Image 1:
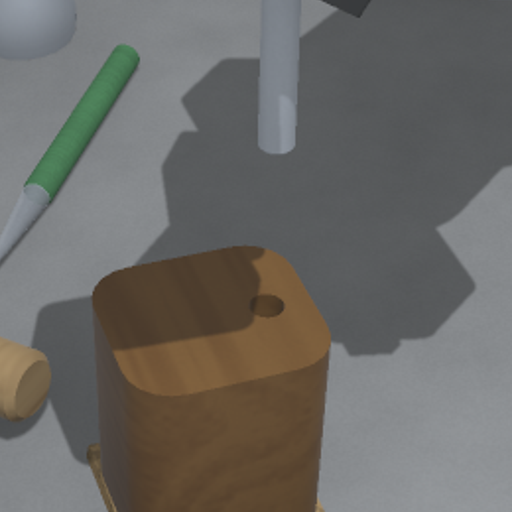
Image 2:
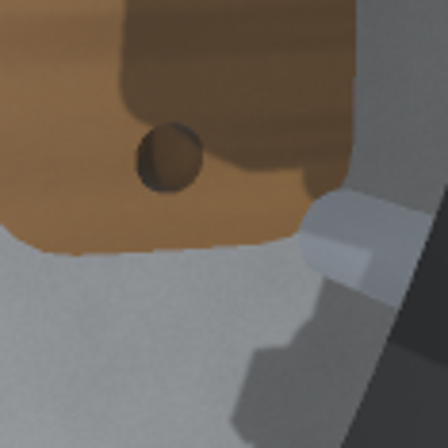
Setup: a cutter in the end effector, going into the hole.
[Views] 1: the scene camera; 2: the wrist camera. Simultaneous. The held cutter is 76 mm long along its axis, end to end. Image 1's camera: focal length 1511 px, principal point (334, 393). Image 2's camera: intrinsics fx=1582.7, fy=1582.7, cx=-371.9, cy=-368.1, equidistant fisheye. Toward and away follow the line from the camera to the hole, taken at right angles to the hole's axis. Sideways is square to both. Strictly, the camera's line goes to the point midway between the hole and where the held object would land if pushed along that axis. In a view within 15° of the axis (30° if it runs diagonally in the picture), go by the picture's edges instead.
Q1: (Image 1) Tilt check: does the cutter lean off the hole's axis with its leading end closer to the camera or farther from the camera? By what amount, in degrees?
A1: Closer, 3°

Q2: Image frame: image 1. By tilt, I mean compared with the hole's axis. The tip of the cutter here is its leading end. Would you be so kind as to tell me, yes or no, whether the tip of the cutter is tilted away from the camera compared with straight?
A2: No

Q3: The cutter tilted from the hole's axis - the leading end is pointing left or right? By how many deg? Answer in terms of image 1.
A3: Right, 1°

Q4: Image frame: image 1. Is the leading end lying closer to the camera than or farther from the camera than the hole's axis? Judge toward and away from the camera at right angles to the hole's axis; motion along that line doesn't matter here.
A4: Farther

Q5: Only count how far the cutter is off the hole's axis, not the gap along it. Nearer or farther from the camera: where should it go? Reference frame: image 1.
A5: nearer

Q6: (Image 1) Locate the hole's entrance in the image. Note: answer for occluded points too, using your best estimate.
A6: (266, 305)

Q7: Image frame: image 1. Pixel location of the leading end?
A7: (276, 147)

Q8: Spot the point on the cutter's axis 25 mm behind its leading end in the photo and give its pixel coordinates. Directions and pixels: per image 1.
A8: (280, 17)

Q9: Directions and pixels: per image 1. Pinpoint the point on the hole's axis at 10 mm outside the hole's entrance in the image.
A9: (268, 265)

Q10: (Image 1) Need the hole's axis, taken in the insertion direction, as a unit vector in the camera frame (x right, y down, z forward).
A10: [-0.07, 0.72, 0.69]

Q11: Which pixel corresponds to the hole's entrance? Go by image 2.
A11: (169, 158)

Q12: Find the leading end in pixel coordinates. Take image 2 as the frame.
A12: (334, 231)

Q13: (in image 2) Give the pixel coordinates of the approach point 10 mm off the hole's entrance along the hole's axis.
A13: (201, 172)

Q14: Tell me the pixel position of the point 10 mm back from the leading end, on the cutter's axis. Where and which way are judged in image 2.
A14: (396, 255)

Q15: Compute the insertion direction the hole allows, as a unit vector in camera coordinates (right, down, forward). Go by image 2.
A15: [0.04, 0.20, 0.98]

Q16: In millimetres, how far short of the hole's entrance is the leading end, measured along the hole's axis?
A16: 34.6 mm

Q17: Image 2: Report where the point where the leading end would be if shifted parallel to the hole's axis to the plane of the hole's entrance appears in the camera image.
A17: (195, 172)

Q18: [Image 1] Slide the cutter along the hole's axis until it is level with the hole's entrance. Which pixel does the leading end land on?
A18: (269, 295)

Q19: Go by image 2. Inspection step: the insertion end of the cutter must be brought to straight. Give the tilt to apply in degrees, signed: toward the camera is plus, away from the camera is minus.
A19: -3°

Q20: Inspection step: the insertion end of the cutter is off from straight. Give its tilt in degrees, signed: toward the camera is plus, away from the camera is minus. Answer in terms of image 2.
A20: 3°
